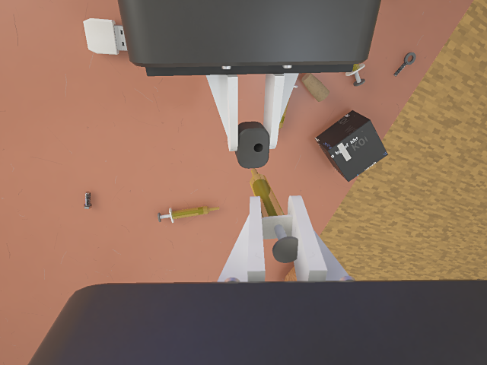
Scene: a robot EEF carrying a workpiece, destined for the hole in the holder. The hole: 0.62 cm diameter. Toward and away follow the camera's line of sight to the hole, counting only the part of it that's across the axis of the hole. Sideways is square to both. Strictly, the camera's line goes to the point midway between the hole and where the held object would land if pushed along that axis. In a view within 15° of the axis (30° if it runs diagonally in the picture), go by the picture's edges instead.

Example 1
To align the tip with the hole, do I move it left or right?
right
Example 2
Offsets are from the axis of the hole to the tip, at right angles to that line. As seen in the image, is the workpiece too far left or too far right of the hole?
Too far left
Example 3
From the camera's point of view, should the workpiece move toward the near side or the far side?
Toward the near side.
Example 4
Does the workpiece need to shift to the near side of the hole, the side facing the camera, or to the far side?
near
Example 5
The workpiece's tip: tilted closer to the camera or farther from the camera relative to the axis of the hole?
farther
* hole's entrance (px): (258,147)
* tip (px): (253,170)
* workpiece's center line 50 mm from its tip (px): (272,214)
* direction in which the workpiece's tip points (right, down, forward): [-0.14, -0.45, 0.88]
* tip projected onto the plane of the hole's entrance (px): (250,163)
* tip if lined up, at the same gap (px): (262,154)
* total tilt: 2 degrees
